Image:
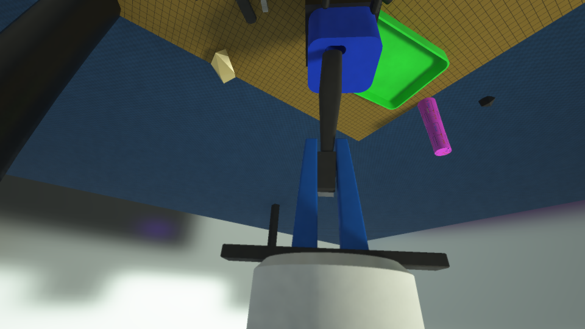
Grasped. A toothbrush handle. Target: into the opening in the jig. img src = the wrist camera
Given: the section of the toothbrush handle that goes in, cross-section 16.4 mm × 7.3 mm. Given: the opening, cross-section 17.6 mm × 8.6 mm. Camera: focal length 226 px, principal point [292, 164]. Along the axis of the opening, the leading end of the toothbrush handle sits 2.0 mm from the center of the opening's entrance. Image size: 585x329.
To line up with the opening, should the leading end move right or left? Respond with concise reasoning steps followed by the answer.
Leading end at [332, 52], opening at [335, 50]
Gap along the axis ≈ 2.0 mm
Pushed straight in, it lands at [332, 50]
Its miss has a component of 3.2 px left
Scale that way ≈ 1.21 px/mm
Offset = 3.2 / 1.21 = 2.6 mm
Answer: Right

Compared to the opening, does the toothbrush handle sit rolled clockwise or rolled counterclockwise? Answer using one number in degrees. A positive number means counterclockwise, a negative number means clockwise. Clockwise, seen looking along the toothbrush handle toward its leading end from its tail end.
7

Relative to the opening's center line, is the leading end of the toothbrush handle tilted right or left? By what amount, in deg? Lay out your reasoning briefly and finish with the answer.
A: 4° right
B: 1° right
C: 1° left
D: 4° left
Leading end at [332, 52]
50 mm back along its center line: [330, 92]
If it were straight, that would be at [334, 93]
The difference has a component of 4.6 px left
At about 1.4 px/mm, that's 4.6 / 1.4 = 3.3 mm
Its tail end leans asin(3.3 / 50) = 4° that way, so its leading end points right
Answer: A

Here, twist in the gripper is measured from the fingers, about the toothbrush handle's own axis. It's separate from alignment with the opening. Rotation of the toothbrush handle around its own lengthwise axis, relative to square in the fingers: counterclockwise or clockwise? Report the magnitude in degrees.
Counterclockwise, 7°

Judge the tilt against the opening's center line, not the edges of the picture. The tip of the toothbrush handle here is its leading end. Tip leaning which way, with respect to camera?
Away from the camera.

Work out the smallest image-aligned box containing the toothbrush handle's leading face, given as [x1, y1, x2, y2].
[326, 49, 338, 54]

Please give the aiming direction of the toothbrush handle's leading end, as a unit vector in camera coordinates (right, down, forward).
[0.12, -0.84, 0.53]

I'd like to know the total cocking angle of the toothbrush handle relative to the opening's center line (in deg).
5°
